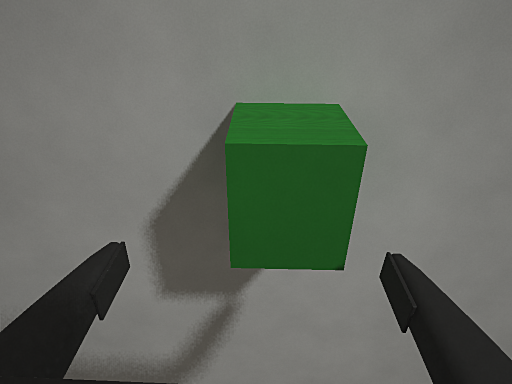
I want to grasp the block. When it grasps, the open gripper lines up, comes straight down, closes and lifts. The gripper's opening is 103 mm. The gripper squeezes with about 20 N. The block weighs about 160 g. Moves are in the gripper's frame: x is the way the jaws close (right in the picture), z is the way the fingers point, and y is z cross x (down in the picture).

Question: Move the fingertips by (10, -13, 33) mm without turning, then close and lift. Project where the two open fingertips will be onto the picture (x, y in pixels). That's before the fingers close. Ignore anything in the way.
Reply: (170, 187) and (389, 196)

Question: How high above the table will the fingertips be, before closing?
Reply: 34 mm

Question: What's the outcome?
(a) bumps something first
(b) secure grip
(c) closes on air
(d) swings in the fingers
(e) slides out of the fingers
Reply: b
